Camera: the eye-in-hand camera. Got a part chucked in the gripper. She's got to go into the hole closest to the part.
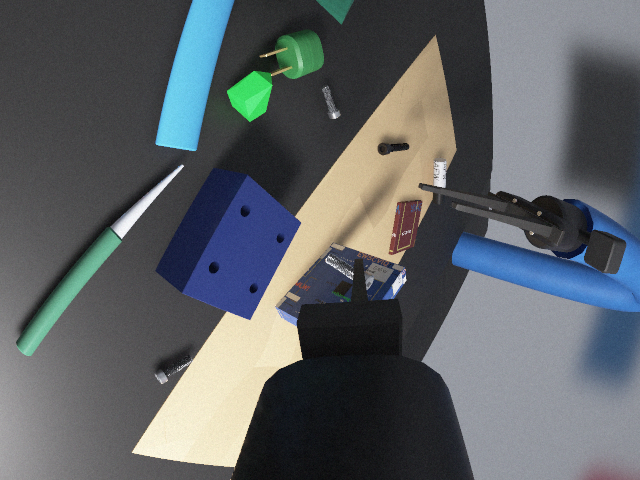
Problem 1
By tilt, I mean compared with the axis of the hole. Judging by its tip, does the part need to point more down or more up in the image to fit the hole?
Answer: down
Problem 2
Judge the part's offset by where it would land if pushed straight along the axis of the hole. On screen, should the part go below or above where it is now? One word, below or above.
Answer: above
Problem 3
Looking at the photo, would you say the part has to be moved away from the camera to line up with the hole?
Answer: No
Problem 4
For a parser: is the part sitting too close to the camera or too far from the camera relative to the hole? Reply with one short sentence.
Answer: It is too far from the camera.
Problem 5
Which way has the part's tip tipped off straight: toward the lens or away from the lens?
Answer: Toward the lens, by 6°.
